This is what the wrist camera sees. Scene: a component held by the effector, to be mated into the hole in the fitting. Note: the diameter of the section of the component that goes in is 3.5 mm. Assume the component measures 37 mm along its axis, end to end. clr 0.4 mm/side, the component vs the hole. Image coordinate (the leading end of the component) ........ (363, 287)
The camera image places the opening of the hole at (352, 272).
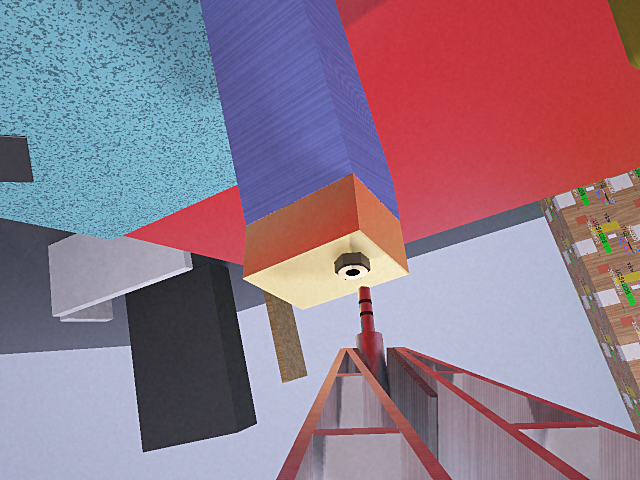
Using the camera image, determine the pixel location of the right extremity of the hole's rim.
(360, 271)
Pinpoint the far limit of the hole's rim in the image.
(353, 276)
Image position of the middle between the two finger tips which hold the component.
(372, 375)
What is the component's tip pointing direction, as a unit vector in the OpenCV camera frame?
[-0.03, -0.84, 0.55]
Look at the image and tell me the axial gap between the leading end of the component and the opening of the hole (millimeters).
6
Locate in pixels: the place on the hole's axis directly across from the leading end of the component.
(354, 291)
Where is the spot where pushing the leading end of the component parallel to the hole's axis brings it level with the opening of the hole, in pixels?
(361, 268)
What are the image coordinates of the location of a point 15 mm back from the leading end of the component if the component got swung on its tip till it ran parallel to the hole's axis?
(369, 339)
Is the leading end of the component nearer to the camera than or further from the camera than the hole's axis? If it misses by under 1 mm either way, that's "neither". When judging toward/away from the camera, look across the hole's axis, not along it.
Nearer
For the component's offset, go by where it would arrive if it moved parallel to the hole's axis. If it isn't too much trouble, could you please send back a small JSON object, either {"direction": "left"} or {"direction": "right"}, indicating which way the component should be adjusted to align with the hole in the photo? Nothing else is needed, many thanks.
{"direction": "left"}
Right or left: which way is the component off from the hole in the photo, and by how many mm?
Right, 3 mm
